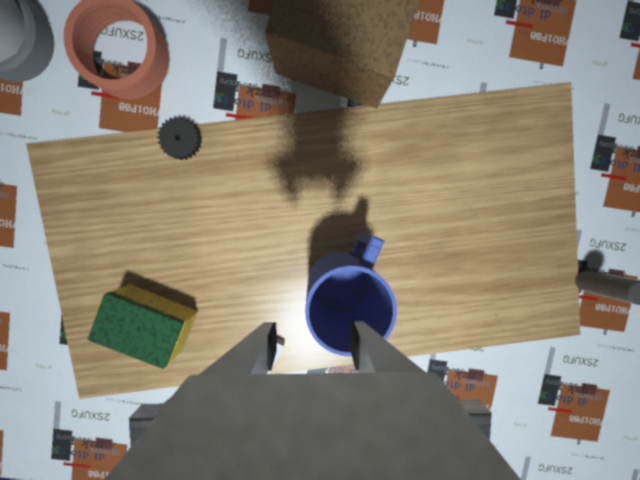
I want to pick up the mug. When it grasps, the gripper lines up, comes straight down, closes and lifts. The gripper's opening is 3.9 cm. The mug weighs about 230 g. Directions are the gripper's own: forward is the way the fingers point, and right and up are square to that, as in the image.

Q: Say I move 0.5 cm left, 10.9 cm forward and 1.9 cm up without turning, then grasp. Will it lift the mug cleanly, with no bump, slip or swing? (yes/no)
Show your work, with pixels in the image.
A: Open fingertips: (288, 265) and (328, 265)
Their height above the table: 6.3 cm
Way in: a finger hits the mug at (331, 271).
Answer: no

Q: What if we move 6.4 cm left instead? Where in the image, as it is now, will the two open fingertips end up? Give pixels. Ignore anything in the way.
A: (154, 337) and (229, 336)

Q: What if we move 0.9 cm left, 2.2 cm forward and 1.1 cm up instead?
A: (268, 302) and (331, 302)

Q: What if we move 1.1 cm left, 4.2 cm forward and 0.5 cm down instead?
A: (270, 316) and (326, 315)

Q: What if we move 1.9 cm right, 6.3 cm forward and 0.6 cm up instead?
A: (313, 291) and (362, 290)

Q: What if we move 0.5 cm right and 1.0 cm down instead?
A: (287, 354) and (360, 353)

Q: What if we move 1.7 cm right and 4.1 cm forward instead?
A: (309, 309) and (365, 308)

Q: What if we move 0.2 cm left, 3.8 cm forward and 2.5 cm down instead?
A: (283, 344) and (339, 344)

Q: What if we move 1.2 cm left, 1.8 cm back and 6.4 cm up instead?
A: (241, 213) and (331, 214)
